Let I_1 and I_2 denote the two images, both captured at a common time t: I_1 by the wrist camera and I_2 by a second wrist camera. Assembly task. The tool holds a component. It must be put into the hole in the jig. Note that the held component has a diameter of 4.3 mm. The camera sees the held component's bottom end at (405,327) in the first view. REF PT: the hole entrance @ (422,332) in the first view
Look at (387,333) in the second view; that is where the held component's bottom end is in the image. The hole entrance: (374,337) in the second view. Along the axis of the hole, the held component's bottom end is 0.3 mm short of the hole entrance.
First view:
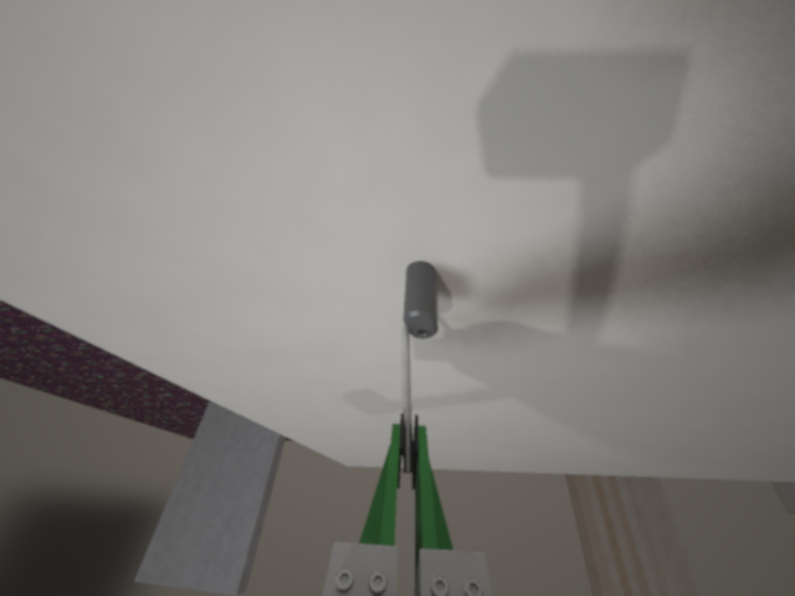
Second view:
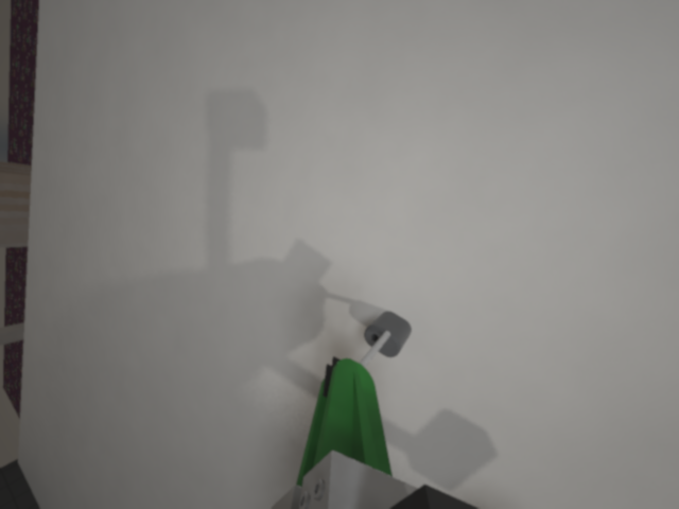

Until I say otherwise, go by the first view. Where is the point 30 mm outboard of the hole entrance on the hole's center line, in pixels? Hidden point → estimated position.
(421,385)

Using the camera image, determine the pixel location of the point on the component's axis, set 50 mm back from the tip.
(407,425)

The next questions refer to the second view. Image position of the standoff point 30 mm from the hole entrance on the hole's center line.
(357,356)

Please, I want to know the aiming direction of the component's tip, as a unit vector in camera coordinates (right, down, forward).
[0.48, -0.14, 0.86]

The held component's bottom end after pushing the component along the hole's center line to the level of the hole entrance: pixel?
(387,333)

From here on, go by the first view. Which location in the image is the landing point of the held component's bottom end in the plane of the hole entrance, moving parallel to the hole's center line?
(405,327)

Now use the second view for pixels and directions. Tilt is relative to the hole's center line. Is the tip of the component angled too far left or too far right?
Too far right

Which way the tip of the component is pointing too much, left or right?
It points too much to the right.

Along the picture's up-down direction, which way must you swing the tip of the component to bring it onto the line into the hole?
Downward

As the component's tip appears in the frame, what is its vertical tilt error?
Tip tilted up

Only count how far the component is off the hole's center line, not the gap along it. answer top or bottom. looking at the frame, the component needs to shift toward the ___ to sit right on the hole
bottom

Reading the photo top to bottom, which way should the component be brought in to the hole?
Toward the bottom

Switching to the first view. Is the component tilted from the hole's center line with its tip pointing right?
No

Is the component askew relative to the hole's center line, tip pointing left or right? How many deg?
Left, 4 degrees
